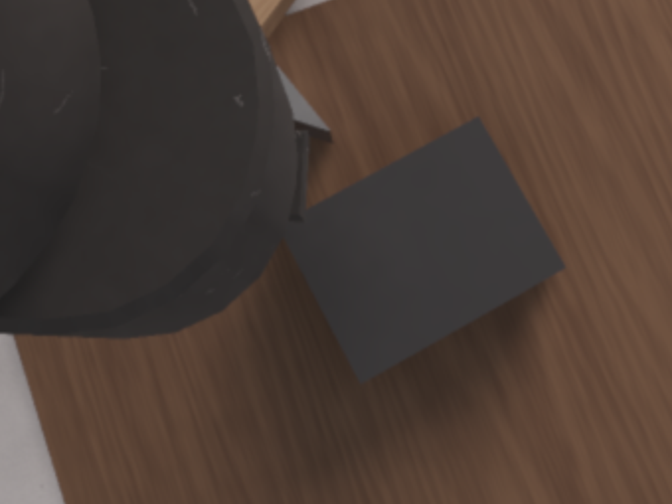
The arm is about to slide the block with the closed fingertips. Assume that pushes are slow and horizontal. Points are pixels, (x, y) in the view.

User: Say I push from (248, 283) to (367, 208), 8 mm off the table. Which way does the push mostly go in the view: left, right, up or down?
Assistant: right

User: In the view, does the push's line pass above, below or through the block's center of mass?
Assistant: Above it

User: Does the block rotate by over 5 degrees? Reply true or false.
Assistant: true
